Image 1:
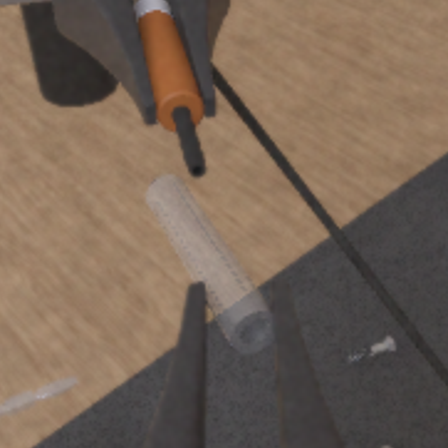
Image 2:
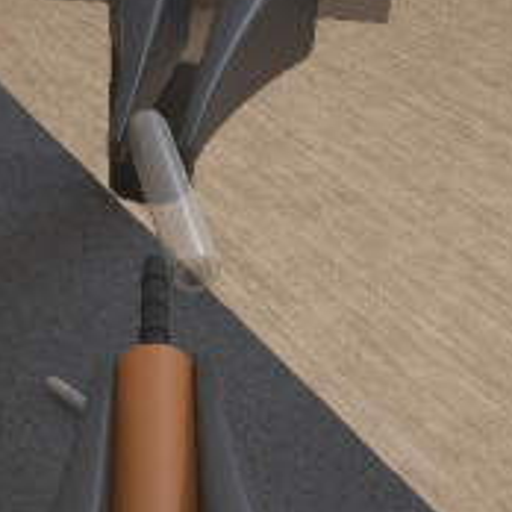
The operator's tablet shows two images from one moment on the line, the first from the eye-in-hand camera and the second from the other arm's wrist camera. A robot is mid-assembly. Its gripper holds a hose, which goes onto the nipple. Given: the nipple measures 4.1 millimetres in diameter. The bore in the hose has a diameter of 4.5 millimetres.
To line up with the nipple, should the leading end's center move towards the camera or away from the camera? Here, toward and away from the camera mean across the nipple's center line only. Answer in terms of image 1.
towards
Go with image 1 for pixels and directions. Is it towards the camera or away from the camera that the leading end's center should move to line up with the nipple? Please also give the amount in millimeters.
2 mm towards
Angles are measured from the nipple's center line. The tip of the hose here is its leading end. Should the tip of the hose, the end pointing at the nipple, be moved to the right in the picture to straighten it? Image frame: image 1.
Yes
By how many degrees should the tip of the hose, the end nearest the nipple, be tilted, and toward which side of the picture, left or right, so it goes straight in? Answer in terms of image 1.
12° to the right
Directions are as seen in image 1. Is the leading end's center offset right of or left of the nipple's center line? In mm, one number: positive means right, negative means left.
-7
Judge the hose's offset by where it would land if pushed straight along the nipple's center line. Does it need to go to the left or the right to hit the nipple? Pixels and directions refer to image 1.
right
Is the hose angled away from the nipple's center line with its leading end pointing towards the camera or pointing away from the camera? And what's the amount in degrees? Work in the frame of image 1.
1 degree away
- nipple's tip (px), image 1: [198, 170]
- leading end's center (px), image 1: [165, 192]
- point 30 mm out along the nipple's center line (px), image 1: [230, 278]
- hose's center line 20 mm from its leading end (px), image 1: [204, 252]
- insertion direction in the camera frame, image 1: [-0.19, -0.55, 0.81]
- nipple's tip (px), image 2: [154, 263]
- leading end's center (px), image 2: [196, 275]
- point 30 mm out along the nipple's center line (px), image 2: [154, 153]
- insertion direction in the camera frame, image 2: [0.00, 0.60, -0.80]
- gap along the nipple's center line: 1 mm
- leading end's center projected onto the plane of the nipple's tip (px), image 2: [197, 279]
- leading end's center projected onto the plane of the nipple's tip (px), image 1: [165, 189]
